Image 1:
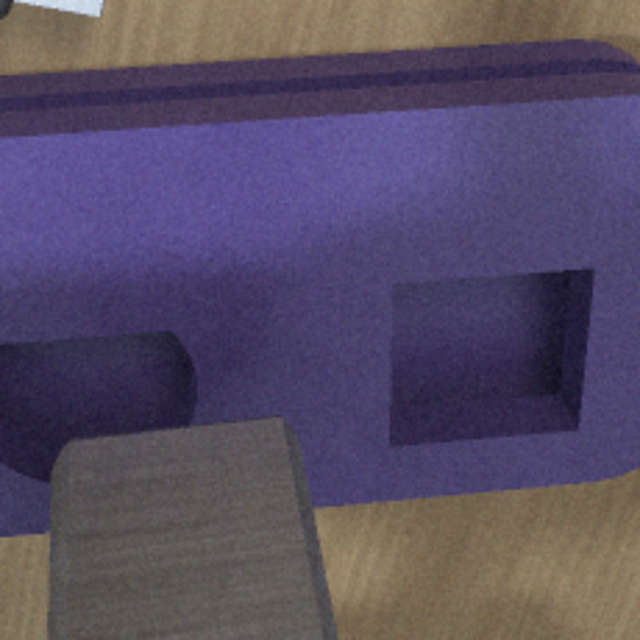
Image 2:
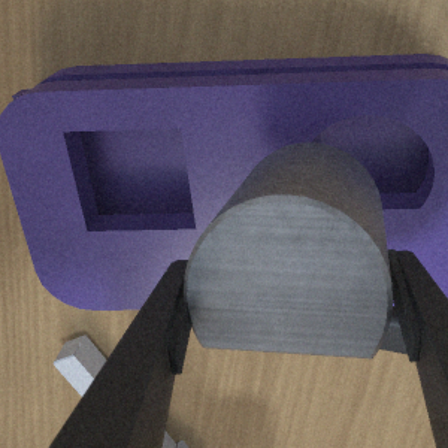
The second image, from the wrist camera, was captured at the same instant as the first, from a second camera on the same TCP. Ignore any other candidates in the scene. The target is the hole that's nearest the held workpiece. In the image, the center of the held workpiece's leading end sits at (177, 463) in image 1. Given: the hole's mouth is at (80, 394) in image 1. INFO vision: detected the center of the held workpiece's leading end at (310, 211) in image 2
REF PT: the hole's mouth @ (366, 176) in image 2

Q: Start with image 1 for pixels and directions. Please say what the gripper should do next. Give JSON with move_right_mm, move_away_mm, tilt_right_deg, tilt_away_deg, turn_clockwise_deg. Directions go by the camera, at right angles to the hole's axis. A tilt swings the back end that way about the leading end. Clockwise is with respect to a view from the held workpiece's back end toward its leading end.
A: {"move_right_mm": -13.3, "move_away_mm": 1.8, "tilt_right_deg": -5, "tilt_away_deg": -15, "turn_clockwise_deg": -2}
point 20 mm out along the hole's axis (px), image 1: (66, 516)
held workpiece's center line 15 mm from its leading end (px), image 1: (188, 590)
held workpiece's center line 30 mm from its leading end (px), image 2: (292, 274)
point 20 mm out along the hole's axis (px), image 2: (373, 225)
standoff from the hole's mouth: 13.9 mm
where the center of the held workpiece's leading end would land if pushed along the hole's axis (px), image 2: (312, 179)
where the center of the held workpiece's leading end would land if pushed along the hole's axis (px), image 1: (176, 384)
